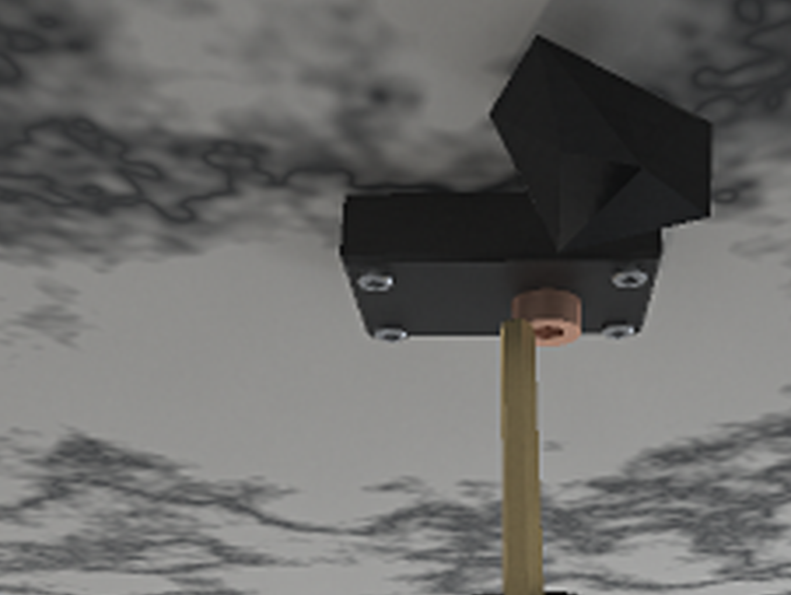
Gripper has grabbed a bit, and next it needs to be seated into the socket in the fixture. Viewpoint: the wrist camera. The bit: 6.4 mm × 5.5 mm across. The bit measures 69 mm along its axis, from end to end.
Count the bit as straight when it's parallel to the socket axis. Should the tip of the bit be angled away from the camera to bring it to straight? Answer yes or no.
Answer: no
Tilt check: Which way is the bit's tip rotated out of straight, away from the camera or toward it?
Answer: The tip is rotated 11° away from the camera.
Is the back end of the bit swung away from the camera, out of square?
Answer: No
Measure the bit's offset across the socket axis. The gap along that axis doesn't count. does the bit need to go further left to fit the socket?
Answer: no
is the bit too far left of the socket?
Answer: yes
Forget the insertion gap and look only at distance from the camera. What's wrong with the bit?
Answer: Too close to the camera.
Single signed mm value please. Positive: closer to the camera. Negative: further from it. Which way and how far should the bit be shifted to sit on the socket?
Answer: -5.2
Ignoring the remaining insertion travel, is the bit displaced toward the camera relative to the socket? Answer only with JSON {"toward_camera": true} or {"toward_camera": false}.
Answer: {"toward_camera": true}
